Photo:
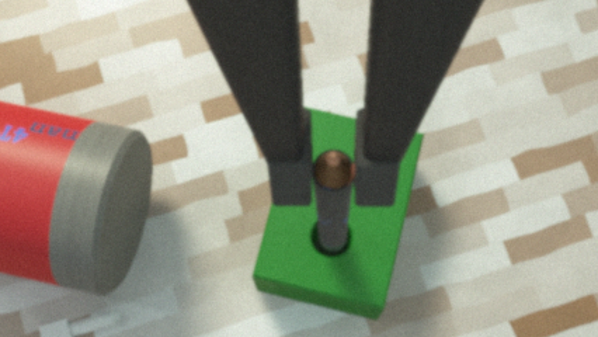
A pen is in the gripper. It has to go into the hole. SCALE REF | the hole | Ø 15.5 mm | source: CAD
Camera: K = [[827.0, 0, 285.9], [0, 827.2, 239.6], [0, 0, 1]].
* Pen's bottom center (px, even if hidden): [332, 238]
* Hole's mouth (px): [331, 236]
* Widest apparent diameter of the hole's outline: 41 px
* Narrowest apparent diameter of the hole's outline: 39 px
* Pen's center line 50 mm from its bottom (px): [333, 218]
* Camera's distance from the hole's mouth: 31.5 cm
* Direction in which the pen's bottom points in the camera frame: [0.06, 0.12, 0.99]
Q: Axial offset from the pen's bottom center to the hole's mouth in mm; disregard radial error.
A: Hard to tell when looking along the axis: about 0 to 19 mm. A side view would settle it.
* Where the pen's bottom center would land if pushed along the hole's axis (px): [332, 239]
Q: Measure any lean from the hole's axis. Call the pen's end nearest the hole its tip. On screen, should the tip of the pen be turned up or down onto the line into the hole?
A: down
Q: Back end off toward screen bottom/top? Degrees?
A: Toward screen bottom, 5°
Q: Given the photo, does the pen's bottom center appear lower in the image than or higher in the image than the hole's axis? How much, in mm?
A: Lower, 1.1 mm
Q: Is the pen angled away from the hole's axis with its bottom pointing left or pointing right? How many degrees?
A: Right, 2°
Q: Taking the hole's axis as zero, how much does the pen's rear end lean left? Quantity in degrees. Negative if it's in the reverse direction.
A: +2
